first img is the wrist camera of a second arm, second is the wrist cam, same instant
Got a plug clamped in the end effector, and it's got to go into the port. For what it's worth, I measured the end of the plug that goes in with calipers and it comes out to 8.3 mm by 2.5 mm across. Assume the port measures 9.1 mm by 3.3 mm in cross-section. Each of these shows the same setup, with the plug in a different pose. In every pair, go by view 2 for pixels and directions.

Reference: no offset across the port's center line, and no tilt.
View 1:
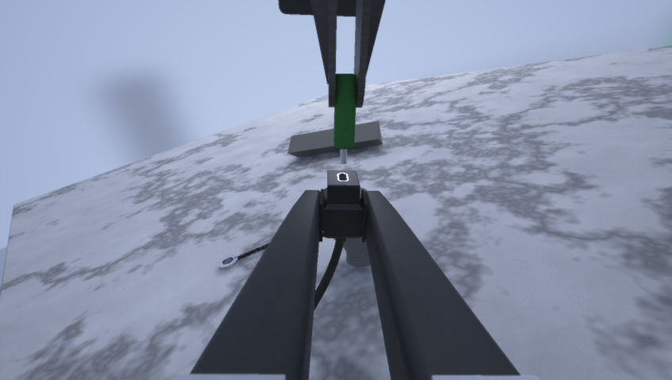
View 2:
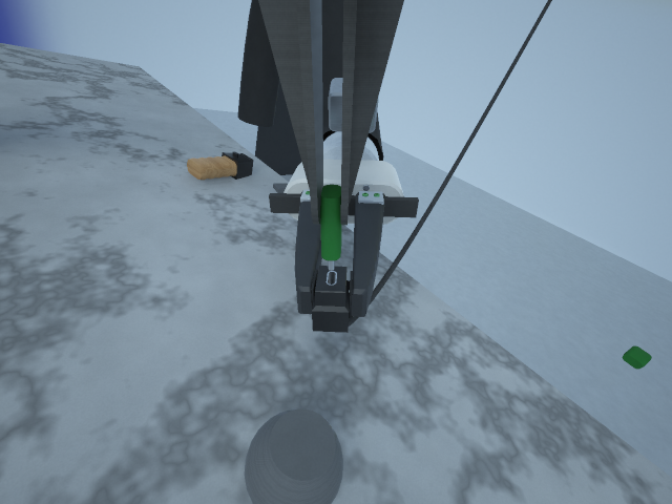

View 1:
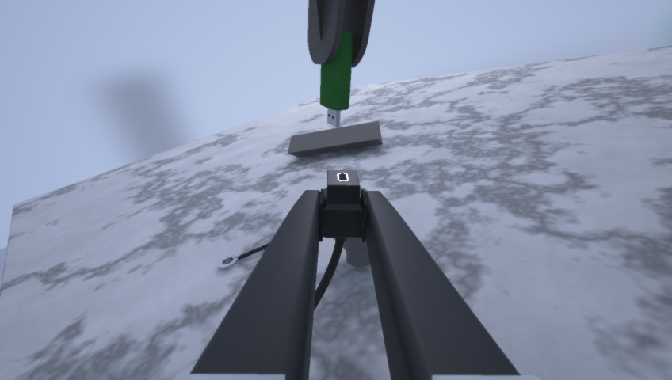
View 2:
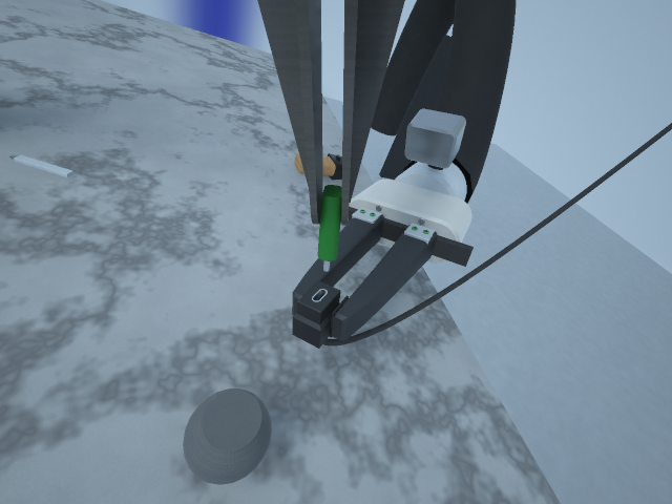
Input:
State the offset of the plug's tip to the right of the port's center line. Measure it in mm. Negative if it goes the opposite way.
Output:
2.0
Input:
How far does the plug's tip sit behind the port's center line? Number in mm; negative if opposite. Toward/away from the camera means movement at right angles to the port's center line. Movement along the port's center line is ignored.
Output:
-5.1
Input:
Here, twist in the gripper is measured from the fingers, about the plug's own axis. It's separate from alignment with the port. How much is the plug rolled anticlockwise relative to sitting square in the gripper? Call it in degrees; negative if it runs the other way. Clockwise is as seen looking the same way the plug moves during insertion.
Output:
0
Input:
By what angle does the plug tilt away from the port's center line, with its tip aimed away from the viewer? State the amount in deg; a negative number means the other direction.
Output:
-3
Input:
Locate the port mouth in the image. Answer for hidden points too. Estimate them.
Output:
(319, 295)
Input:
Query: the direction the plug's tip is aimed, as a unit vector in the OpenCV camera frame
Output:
[-0.09, 0.86, 0.50]

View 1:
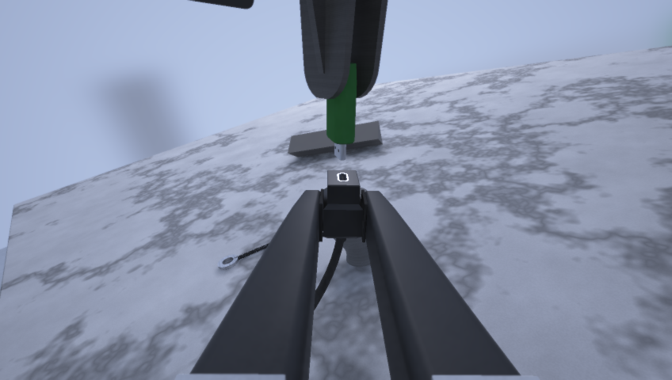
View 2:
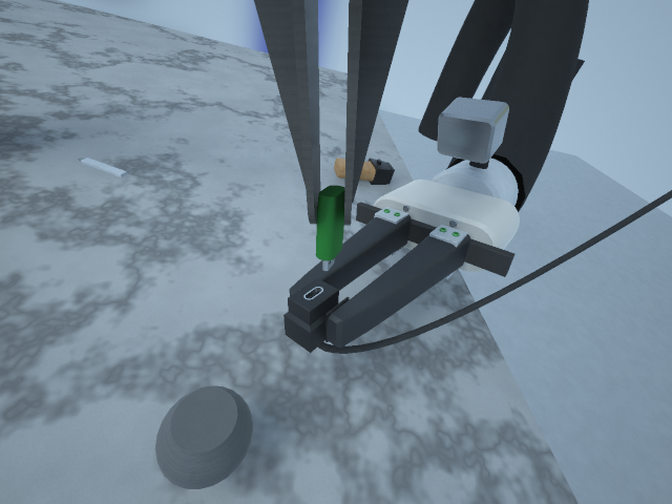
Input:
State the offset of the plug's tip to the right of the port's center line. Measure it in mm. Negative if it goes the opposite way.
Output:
6.2
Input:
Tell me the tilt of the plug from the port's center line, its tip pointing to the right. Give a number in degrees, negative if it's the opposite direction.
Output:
-2
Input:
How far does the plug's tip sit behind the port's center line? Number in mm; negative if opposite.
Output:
4.4
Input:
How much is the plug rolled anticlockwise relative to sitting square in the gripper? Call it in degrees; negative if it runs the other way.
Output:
-20
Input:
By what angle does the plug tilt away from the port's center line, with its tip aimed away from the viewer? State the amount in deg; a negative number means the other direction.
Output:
-1
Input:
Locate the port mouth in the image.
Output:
(313, 293)
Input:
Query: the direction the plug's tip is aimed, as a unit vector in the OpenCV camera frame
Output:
[-0.06, 0.86, 0.50]

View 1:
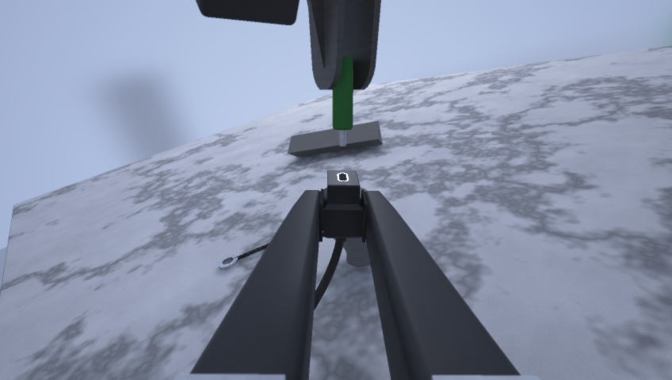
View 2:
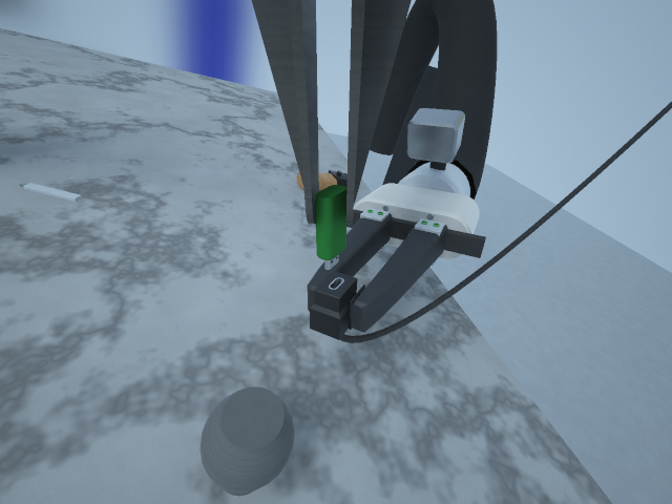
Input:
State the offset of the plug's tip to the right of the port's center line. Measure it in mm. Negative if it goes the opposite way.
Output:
-2.3
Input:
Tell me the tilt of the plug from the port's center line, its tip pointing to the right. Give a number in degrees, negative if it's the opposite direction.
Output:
1
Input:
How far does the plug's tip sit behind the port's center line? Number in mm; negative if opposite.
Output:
-4.6
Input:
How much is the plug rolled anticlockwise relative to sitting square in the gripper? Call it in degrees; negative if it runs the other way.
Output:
-30
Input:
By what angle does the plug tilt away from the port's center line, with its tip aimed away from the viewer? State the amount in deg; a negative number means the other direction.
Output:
5
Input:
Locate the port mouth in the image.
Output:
(336, 283)
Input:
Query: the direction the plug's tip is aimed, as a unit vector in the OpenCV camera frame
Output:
[-0.01, 0.84, 0.54]
